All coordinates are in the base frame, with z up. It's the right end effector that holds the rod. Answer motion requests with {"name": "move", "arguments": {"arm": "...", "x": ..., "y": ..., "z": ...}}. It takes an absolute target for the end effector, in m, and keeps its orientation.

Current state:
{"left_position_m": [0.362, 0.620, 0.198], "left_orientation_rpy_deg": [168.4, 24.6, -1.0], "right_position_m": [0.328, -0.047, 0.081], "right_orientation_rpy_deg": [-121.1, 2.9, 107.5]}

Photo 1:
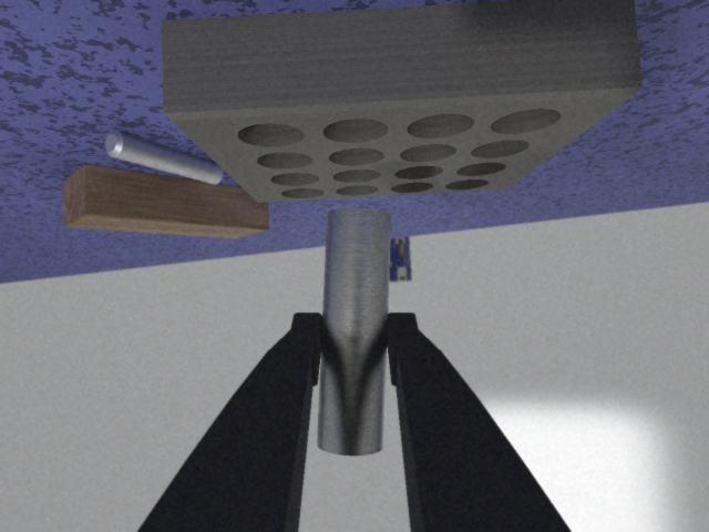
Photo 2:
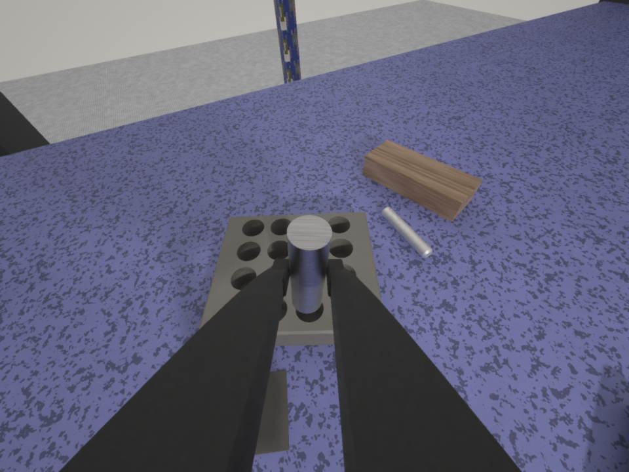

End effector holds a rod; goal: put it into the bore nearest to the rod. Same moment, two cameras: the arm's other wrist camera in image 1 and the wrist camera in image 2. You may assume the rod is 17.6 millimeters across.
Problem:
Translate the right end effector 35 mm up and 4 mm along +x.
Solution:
{"name": "move", "arguments": {"arm": "right", "x": 0.332, "y": -0.047, "z": 0.116}}
